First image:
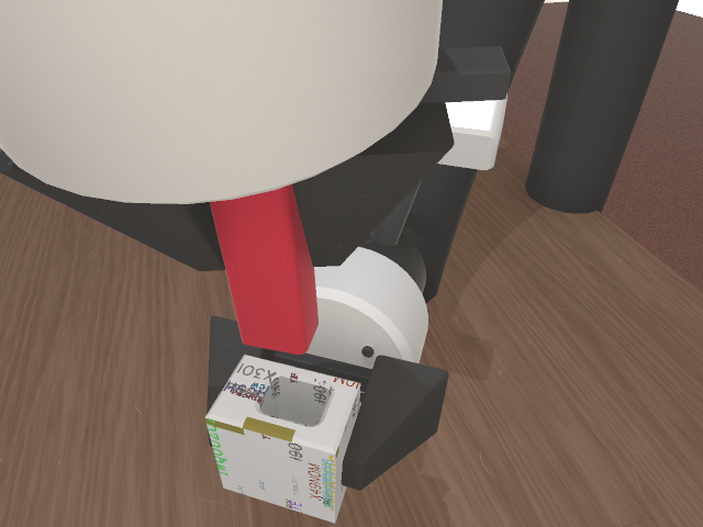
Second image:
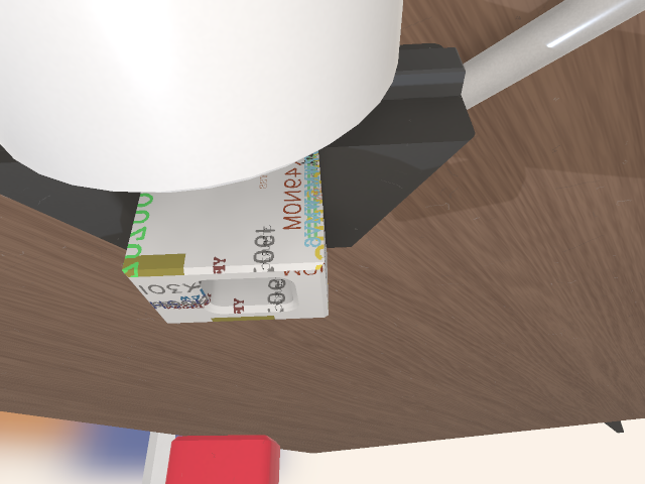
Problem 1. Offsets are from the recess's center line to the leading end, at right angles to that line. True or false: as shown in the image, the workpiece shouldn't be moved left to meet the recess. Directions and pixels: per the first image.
True
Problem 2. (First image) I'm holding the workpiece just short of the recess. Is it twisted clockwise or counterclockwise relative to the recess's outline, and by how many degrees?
Counterclockwise, 2.4 degrees.
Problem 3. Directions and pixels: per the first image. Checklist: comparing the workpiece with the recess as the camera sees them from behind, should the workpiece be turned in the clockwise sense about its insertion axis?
Yes
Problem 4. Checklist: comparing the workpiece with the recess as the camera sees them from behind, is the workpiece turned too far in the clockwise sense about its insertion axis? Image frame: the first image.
No
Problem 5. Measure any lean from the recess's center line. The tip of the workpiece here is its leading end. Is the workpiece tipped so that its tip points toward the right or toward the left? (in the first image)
Its tip points toward the right.
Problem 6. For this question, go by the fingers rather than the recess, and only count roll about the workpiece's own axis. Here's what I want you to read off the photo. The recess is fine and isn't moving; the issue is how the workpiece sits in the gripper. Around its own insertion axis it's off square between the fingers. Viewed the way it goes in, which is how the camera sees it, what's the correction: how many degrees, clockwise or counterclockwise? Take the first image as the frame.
14.2 degrees counterclockwise
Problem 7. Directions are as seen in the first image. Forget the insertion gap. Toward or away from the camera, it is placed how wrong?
Too much toward the camera
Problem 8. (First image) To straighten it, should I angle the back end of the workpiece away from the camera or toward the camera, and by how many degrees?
Away from the camera, 1.9 degrees
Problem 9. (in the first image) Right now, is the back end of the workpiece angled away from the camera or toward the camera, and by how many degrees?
Toward the camera, 1.9 degrees
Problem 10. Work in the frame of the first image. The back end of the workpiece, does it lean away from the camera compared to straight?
No
